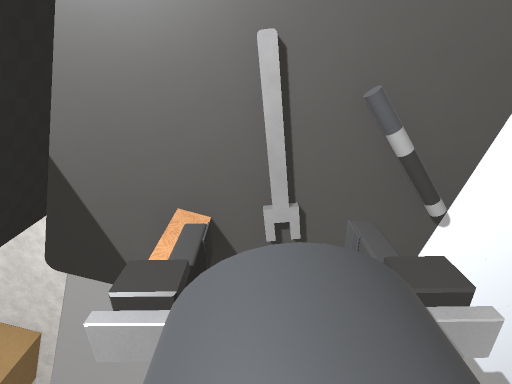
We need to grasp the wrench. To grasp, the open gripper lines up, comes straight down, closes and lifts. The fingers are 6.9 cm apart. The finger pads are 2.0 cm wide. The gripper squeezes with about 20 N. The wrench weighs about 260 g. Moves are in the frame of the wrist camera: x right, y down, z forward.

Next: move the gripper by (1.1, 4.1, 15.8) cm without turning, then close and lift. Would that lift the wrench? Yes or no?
No

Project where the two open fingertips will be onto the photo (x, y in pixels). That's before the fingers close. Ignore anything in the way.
(244, 252) and (308, 252)

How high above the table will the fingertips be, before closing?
0.7 cm
